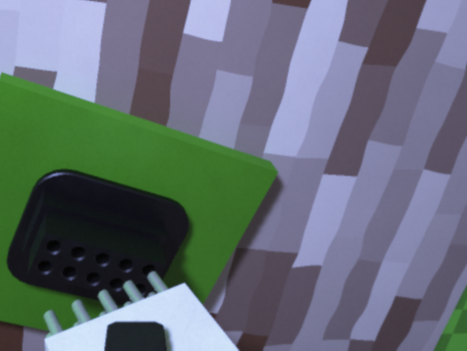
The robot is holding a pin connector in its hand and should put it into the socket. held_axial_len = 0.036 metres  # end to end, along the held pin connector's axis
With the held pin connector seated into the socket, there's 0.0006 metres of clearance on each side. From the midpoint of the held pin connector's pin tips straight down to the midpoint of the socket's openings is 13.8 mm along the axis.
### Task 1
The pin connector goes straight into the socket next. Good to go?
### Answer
No. Tilt the pin connector's back end 21° to the left, pivoting on its leading end. Turn it 23° clockwise, as seen from its back end. Shift the pin connector 1 mm to the left and 1 mm toward the viewer. Then slide it straight in.
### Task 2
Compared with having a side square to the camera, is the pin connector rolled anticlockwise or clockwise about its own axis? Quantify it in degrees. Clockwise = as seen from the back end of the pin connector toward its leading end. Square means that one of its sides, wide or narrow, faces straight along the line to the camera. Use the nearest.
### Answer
20° clockwise
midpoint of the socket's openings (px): [97, 269]
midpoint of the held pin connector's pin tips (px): [103, 305]
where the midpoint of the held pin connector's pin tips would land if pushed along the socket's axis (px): [100, 271]
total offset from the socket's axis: 1 mm
